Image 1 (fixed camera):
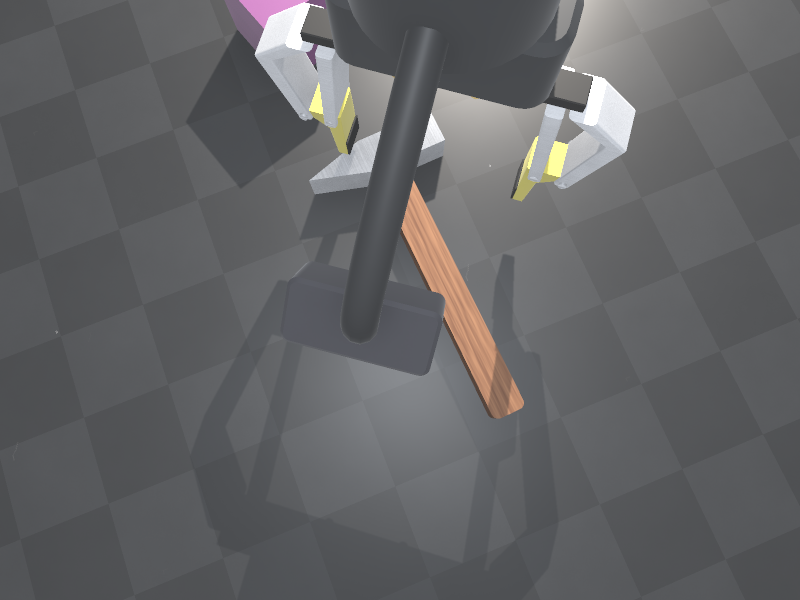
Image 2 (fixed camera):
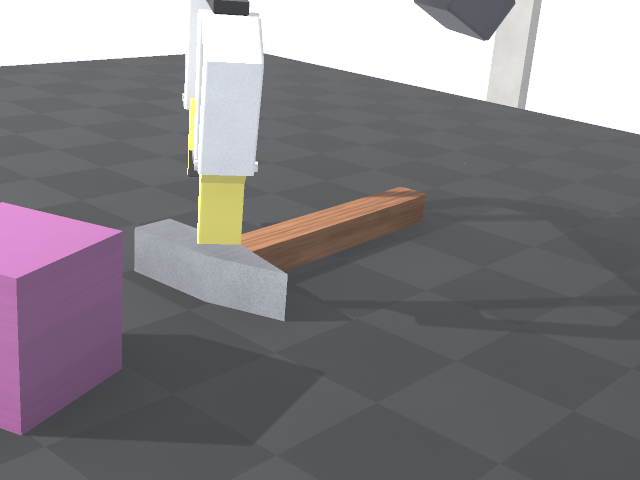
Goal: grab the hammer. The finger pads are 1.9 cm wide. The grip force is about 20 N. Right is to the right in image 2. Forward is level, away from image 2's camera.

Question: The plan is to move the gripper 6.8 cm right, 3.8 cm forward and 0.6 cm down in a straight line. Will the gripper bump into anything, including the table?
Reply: No
